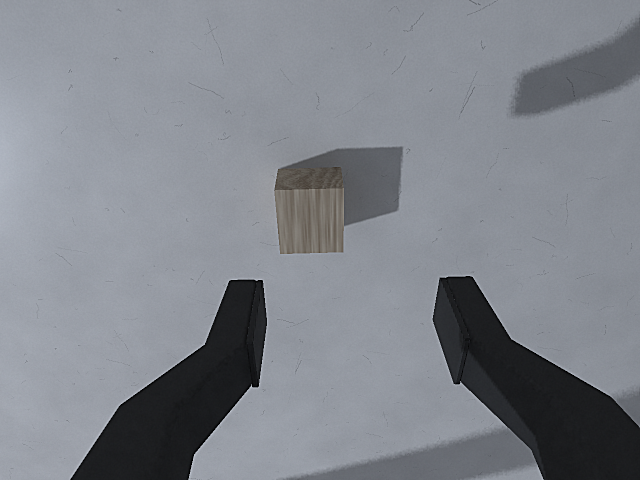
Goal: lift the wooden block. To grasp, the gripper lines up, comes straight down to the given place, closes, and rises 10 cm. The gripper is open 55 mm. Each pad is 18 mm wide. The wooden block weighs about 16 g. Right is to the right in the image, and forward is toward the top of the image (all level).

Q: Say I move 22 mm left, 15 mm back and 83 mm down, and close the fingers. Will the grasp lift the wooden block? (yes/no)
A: yes

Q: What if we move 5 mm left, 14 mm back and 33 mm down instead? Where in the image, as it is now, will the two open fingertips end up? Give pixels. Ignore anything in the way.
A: (263, 275) and (399, 273)

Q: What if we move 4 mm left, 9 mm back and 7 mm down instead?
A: (257, 308) and (415, 306)
